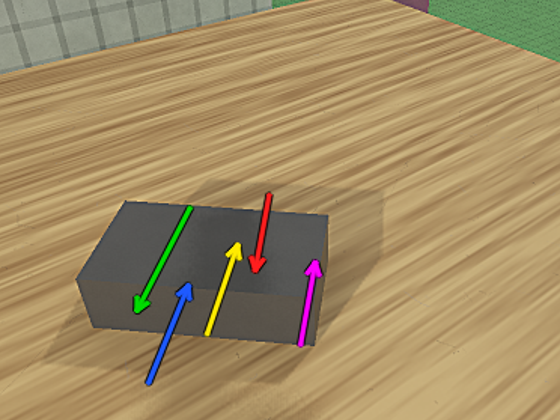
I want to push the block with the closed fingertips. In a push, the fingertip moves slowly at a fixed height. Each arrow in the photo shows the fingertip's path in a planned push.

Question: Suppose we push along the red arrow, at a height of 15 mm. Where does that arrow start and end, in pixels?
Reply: From [269, 194] to [255, 270]

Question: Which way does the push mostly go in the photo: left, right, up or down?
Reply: down

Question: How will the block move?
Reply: It slides, and turns clockwise by about 30° (seen from above).
